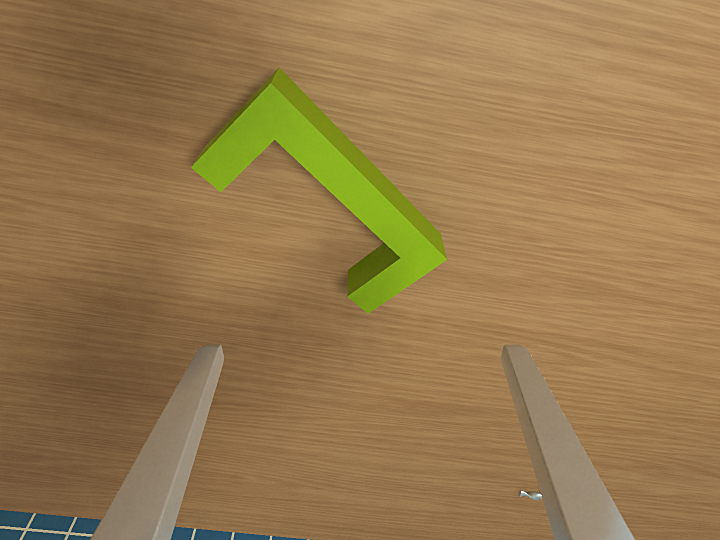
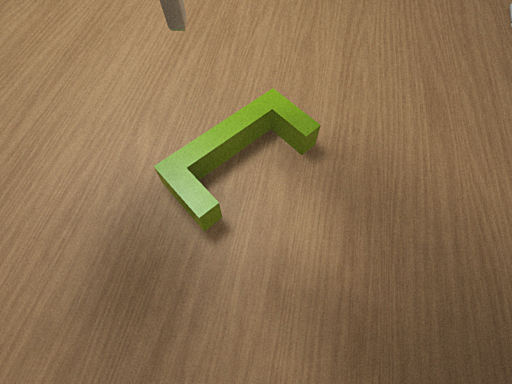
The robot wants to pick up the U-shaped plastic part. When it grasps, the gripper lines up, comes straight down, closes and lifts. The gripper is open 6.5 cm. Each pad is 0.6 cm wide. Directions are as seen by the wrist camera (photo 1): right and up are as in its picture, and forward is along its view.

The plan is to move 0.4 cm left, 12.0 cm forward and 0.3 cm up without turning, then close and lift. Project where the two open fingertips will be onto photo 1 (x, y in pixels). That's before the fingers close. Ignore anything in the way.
(285, 304) and (421, 304)

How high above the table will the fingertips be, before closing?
1.4 cm

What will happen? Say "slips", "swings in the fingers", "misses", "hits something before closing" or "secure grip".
slips
